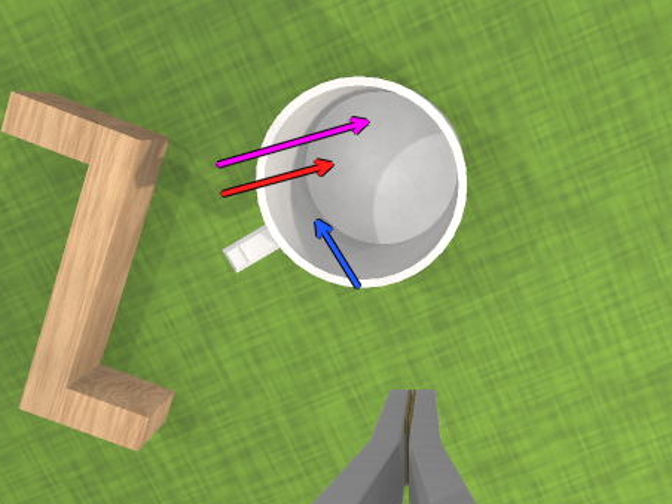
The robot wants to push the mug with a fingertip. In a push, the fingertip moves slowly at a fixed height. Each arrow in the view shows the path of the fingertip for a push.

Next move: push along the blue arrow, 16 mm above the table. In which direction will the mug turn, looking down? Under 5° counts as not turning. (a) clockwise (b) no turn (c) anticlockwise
a
